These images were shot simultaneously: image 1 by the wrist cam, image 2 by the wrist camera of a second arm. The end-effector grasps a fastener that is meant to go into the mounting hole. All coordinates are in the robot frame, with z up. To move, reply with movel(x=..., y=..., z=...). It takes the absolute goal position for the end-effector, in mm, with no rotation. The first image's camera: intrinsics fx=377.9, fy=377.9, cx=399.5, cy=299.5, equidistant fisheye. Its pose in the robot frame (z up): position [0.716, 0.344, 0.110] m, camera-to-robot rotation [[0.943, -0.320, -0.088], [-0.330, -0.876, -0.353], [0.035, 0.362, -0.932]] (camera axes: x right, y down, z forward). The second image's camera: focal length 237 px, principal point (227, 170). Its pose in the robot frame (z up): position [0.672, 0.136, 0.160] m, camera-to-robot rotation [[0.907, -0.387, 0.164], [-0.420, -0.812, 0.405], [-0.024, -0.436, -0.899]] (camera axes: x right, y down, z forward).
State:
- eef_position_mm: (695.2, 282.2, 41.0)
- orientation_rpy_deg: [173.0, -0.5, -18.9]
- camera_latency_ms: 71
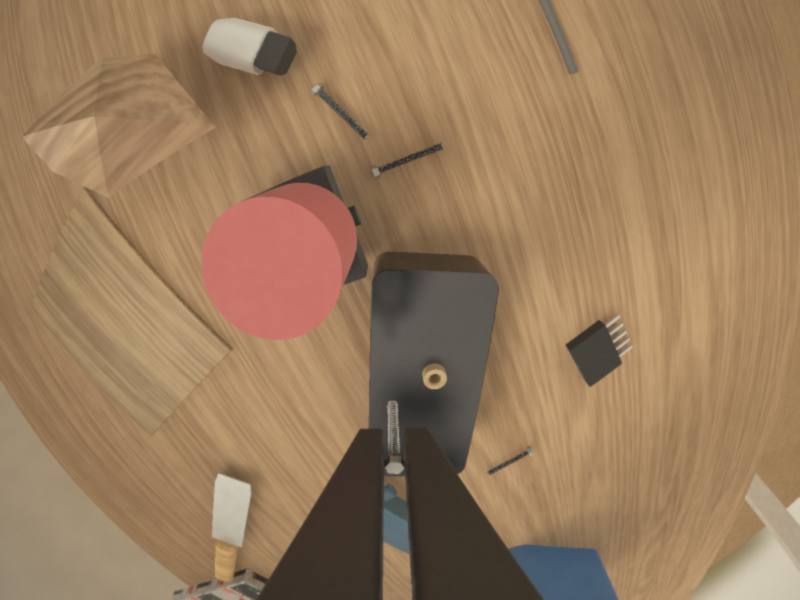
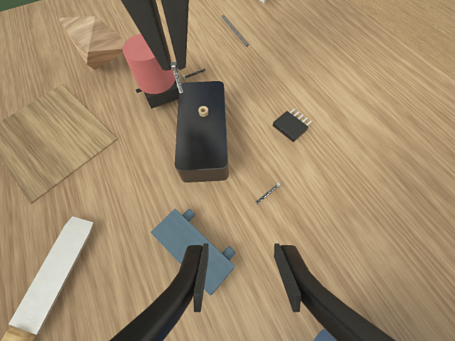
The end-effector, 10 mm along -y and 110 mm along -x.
movel(x=585.2, y=272.2, z=41.0)
